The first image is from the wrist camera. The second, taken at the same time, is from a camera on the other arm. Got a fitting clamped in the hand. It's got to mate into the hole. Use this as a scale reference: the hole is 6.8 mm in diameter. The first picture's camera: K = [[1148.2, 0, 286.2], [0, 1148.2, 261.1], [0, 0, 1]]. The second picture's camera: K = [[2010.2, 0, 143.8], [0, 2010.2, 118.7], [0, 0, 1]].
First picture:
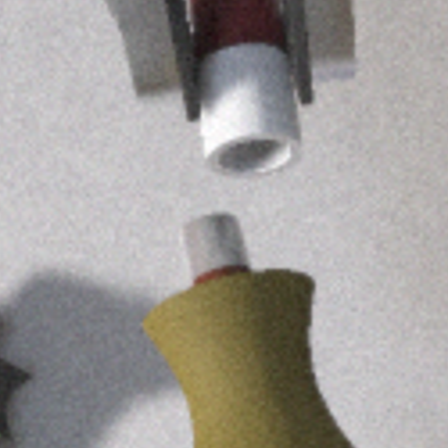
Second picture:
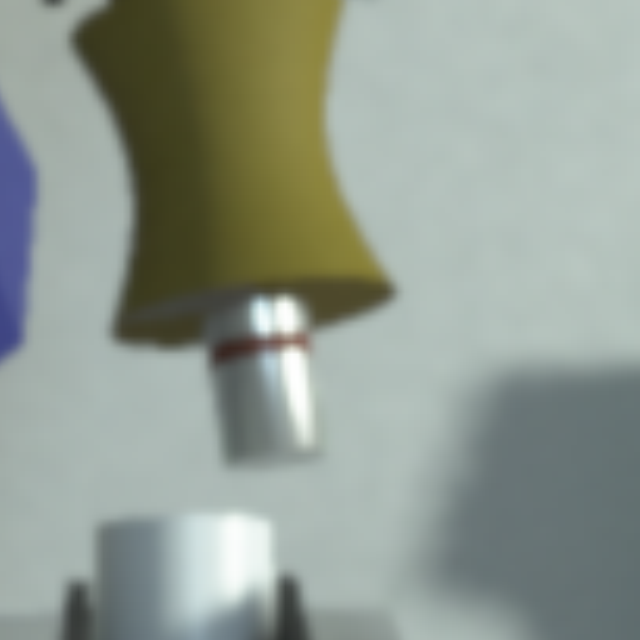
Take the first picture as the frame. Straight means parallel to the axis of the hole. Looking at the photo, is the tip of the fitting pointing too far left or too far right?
It's pointing too far left.
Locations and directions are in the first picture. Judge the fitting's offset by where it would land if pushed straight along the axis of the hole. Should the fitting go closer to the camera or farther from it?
Closer
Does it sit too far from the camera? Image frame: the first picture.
Yes.
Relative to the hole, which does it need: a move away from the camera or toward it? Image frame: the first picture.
toward
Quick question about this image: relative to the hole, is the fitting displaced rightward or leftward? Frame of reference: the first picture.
It's displaced leftward.
